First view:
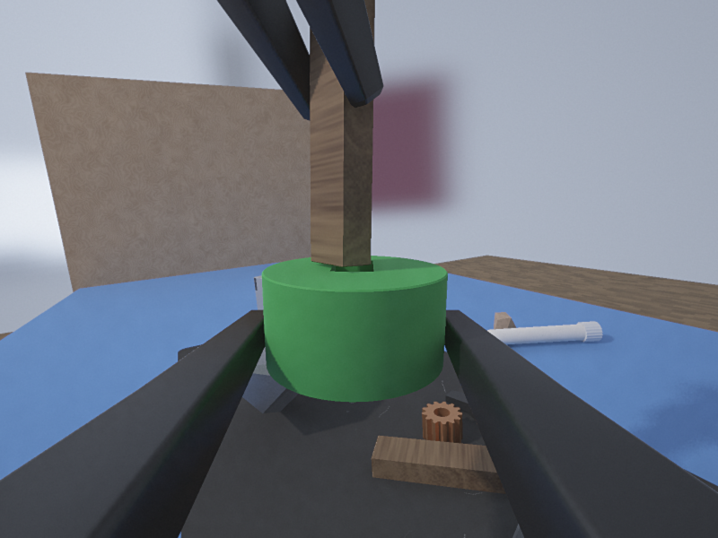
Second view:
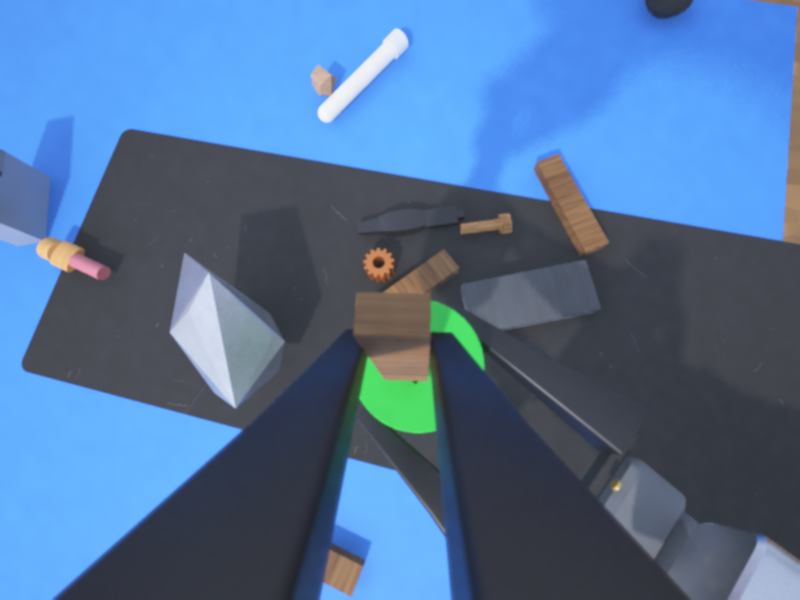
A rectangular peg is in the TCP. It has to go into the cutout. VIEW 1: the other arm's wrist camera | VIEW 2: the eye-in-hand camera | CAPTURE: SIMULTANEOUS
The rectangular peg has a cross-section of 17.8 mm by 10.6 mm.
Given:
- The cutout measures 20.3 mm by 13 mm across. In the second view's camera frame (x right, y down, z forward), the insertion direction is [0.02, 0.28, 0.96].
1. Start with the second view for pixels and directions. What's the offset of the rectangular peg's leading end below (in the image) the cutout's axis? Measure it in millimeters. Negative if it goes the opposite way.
5
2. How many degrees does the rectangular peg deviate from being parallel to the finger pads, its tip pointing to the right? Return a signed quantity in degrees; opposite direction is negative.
3
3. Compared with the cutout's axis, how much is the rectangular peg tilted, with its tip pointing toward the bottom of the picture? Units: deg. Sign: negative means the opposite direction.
2
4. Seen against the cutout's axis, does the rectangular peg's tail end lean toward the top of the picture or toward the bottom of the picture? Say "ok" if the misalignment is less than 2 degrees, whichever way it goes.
up
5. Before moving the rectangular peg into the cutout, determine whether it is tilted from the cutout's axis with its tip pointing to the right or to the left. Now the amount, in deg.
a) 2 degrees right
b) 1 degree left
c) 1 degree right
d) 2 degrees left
a
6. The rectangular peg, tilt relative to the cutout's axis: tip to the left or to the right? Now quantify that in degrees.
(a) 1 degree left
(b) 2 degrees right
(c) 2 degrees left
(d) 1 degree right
b
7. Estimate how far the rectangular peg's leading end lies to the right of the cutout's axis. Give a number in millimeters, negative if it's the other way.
-1
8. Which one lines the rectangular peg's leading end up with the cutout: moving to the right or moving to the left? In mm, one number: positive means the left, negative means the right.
-1
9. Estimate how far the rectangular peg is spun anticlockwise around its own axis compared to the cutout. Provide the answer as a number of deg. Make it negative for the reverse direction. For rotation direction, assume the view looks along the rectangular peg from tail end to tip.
40
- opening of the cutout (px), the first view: (353, 265)
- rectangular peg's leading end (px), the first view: (339, 263)
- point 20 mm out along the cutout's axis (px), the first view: (353, 202)
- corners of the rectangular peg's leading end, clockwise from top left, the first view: (310, 261), (337, 259), (370, 265), (342, 267)
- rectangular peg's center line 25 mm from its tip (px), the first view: (340, 182)
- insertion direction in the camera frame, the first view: [0.00, 0.98, 0.18]
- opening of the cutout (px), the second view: (407, 356)
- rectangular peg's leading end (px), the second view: (406, 368)
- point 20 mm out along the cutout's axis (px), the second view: (407, 348)
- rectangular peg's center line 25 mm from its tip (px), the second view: (403, 356)
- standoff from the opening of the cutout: 1 mm
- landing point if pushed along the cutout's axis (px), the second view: (406, 368)
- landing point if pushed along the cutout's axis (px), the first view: (339, 267)
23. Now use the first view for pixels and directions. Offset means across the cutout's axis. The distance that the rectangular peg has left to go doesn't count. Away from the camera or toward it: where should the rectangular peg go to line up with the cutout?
Away from it
